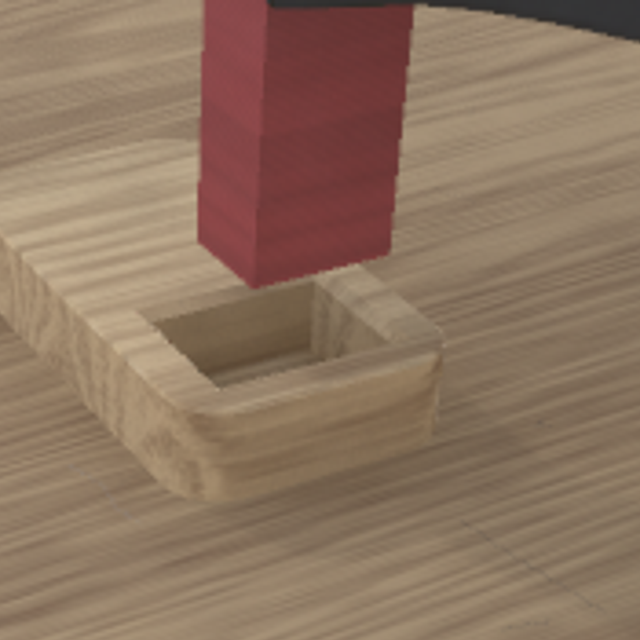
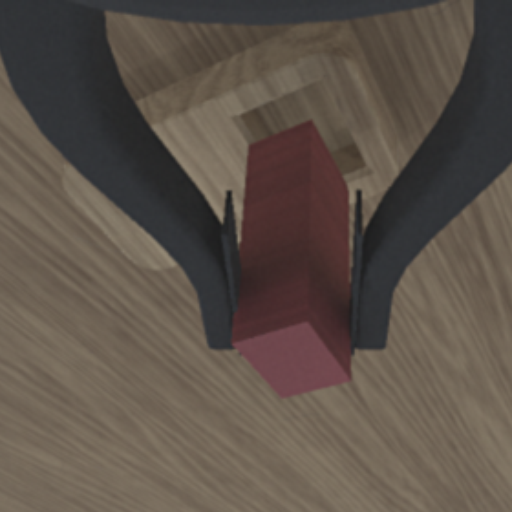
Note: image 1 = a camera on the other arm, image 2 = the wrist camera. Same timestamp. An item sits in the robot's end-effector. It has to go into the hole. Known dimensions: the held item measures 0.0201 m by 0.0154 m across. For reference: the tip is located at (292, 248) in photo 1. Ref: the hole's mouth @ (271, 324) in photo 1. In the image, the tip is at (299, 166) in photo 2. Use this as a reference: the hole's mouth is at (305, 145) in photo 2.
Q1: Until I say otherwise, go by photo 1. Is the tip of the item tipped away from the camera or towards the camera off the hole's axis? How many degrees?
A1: 0°
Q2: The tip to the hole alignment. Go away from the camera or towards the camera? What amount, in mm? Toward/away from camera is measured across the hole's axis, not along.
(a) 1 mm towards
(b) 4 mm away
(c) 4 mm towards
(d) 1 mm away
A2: a
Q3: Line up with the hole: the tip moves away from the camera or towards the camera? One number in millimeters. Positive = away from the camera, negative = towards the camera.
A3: -1
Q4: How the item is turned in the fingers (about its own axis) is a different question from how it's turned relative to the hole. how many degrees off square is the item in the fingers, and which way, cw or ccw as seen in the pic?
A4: 25° ccw
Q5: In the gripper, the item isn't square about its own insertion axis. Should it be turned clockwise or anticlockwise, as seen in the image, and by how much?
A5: clockwise, 25°
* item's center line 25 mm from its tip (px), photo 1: (304, 51)
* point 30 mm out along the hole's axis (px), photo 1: (284, 97)
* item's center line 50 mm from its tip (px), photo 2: (294, 344)
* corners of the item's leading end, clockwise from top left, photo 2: (248, 144), (311, 118), (348, 187), (289, 208)
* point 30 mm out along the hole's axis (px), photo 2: (302, 238)
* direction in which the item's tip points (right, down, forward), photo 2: [0.03, -0.86, 0.50]
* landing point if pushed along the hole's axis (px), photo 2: (300, 137)
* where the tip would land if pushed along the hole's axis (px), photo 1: (287, 320)
